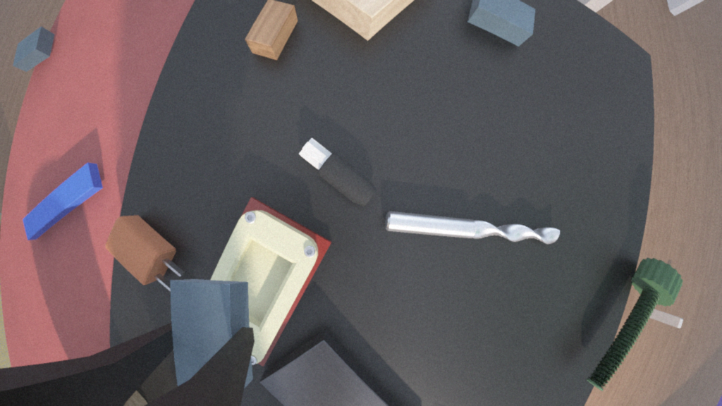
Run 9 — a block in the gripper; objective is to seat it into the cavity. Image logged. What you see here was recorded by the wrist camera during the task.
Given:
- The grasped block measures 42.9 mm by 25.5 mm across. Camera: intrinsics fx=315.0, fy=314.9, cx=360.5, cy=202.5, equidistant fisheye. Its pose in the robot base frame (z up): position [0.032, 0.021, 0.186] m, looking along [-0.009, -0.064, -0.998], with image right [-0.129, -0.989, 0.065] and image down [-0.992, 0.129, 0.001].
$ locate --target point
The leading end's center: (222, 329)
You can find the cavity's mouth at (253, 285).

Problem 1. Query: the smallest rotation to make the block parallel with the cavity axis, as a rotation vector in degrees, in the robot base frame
[1, -12, 0]
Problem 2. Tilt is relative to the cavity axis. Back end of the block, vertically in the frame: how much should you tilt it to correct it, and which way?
11°, down
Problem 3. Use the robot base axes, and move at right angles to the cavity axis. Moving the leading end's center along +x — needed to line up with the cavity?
Yes
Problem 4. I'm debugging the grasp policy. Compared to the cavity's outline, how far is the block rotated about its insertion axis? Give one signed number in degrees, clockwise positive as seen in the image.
-30°
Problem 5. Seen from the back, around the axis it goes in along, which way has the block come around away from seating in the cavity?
Counterclockwise
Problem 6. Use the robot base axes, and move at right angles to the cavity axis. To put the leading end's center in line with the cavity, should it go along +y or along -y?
-y
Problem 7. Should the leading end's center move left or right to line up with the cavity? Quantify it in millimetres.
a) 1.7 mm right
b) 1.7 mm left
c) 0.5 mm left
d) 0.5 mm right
a
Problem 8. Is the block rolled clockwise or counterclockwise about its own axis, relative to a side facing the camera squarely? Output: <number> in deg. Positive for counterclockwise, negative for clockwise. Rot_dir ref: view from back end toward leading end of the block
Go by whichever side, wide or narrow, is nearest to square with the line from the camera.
-27
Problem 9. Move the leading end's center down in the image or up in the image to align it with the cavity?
Up
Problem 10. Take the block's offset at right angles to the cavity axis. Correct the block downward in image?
No
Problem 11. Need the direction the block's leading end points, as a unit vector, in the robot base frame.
[-0.20, -0.01, -0.98]
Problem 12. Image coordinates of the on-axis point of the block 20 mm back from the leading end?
(201, 339)
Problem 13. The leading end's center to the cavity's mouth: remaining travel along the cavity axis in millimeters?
47.9 mm
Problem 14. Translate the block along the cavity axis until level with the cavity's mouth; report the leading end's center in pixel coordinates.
(251, 298)
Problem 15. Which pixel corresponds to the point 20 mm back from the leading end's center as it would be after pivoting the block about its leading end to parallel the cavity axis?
(204, 349)
